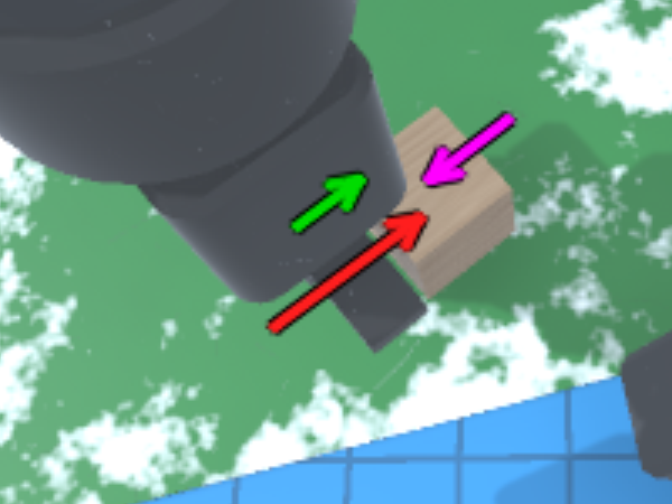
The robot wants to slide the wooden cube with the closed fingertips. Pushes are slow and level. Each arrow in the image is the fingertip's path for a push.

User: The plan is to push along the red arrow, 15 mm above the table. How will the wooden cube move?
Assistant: It slides along with almost no turn.
